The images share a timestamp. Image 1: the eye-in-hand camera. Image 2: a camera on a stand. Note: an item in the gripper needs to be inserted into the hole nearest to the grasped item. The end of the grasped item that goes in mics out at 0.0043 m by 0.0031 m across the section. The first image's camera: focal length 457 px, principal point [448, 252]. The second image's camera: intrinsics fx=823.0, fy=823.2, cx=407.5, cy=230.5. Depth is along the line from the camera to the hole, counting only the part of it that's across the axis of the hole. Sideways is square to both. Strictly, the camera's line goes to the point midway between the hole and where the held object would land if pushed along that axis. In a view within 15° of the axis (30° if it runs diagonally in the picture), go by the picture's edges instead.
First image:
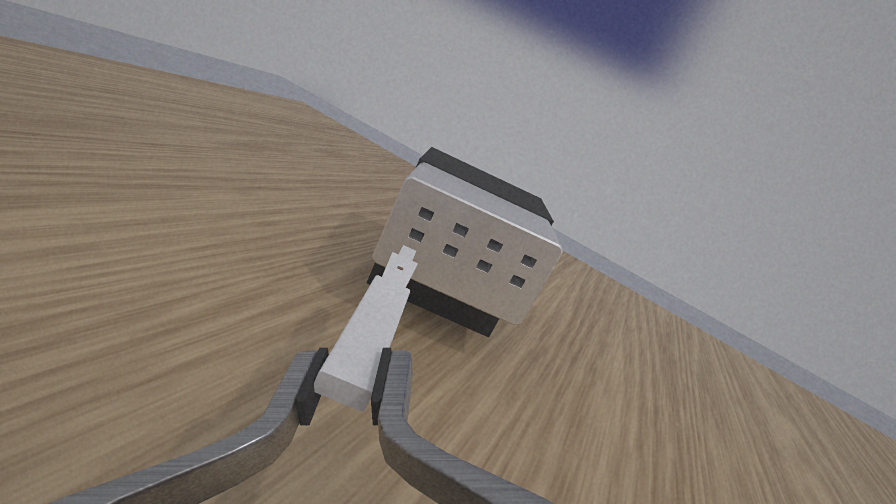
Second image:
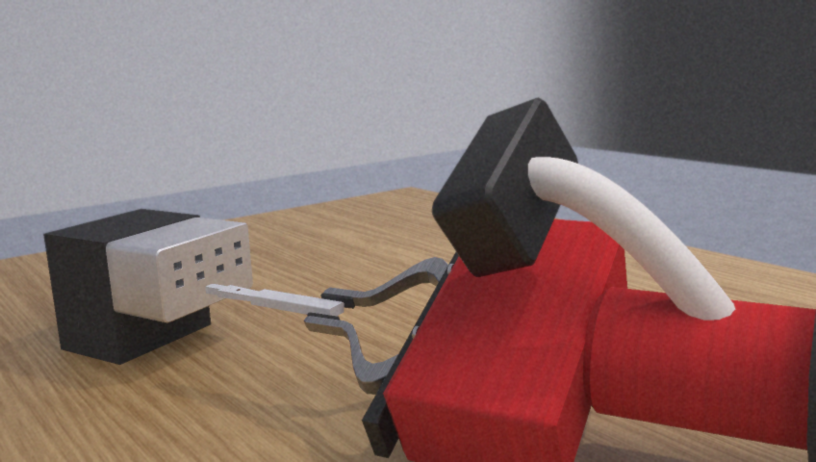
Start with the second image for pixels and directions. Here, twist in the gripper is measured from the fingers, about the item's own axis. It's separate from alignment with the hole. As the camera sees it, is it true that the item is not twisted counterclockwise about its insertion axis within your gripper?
Yes
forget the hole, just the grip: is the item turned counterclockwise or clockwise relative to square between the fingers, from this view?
clockwise
